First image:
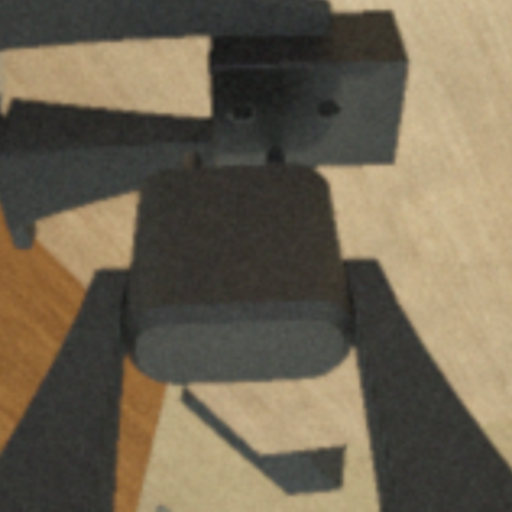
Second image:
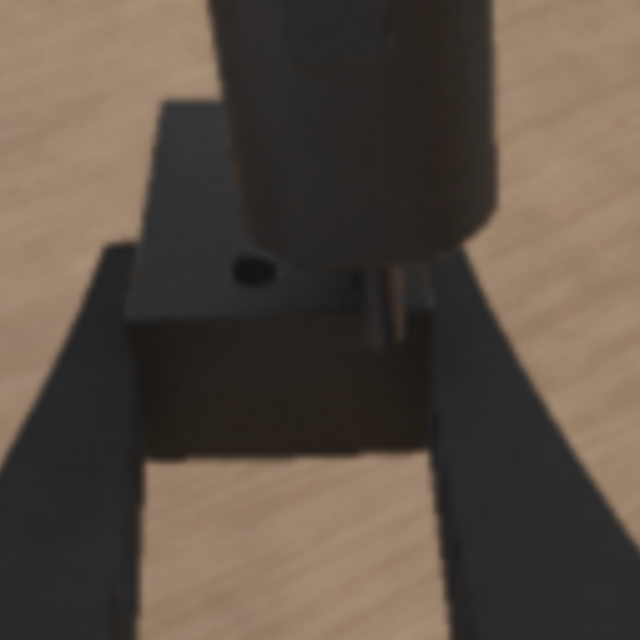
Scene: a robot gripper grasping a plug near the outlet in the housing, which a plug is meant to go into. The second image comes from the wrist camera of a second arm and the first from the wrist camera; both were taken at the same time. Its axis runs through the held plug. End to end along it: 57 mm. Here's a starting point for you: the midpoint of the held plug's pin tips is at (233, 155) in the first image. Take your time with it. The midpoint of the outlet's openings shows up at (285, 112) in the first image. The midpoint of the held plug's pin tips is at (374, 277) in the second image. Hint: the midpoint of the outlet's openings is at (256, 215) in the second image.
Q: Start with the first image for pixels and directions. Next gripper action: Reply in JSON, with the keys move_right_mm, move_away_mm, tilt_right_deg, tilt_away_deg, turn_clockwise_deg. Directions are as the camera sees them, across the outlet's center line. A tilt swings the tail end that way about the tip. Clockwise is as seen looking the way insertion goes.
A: {"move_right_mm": 12.3, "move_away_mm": -11.7, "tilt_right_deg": 0, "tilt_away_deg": 5, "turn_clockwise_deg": 0}

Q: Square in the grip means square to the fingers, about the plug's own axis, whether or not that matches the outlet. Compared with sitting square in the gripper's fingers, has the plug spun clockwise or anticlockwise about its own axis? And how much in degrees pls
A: 0°
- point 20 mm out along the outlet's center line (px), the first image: (291, 174)
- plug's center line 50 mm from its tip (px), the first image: (238, 322)
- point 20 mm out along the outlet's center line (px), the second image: (247, 53)
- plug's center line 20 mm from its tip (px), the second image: (358, 108)
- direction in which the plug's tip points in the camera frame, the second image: [0.07, 0.87, 0.49]
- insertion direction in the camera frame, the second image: [-0.01, 0.87, 0.49]
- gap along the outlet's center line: 0 mm
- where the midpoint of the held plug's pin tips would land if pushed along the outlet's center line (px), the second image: (374, 279)
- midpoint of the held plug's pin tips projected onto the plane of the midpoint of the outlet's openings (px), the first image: (233, 154)

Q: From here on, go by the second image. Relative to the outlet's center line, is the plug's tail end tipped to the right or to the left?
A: left

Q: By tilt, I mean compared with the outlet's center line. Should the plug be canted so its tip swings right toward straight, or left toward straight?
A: Left
